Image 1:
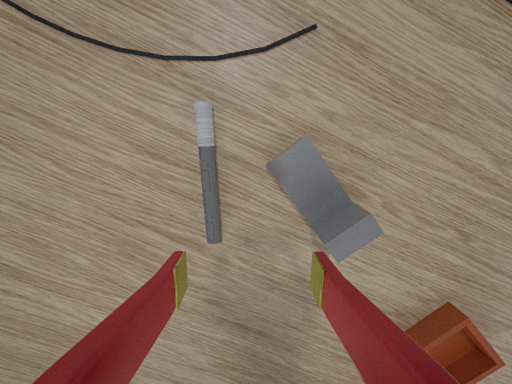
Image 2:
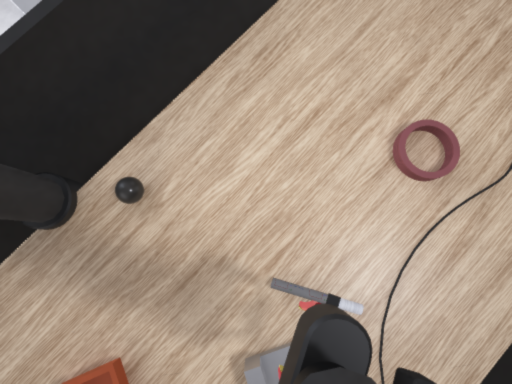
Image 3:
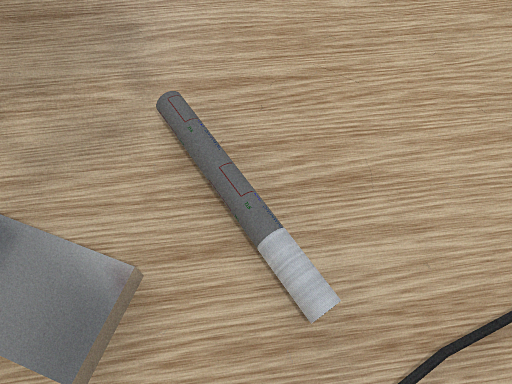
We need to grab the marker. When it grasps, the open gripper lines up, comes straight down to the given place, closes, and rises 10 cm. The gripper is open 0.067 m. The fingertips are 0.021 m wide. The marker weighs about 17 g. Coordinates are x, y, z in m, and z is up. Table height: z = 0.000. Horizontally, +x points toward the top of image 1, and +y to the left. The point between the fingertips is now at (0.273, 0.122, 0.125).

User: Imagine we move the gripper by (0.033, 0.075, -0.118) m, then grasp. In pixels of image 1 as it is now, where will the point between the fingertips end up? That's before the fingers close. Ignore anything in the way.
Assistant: (175, 175)

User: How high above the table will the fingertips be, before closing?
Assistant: 0.007 m

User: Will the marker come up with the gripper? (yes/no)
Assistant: no

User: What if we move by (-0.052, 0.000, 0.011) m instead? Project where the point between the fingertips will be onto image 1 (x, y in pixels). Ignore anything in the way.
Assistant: (249, 366)

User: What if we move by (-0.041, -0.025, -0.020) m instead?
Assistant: (287, 307)
